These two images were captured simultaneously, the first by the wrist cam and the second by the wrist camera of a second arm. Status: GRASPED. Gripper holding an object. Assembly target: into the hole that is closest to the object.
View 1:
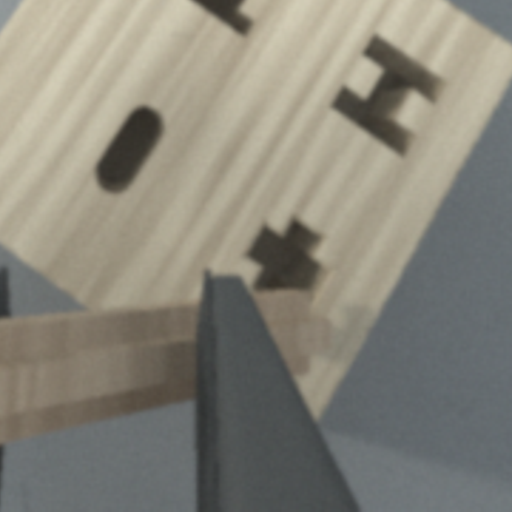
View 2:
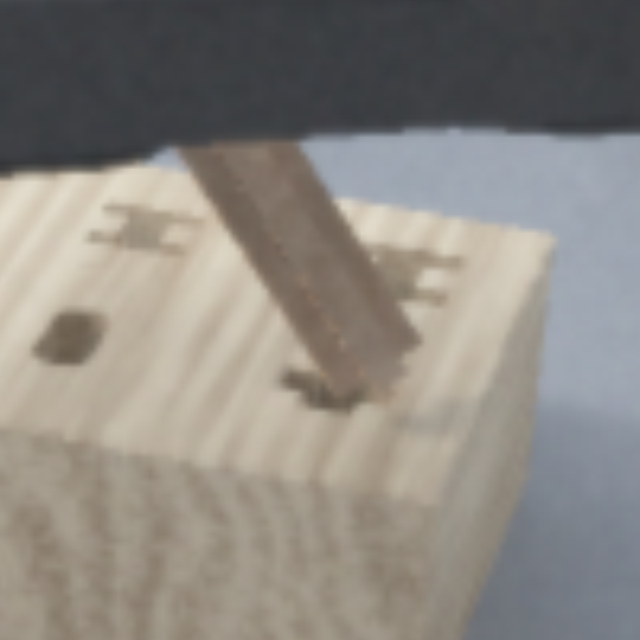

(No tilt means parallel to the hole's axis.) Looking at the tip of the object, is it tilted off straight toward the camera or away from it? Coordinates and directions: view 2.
Away
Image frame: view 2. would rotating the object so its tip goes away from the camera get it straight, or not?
no
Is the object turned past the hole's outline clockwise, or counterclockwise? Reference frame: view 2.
counterclockwise
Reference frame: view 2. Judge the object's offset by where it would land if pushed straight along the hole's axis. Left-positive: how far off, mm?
-3 mm
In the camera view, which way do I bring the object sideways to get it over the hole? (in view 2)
To the left
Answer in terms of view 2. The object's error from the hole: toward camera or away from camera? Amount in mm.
Toward camera, 5 mm.
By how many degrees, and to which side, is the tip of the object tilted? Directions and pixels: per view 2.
32° to the right
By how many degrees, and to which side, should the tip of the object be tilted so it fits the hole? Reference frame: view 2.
32° to the left
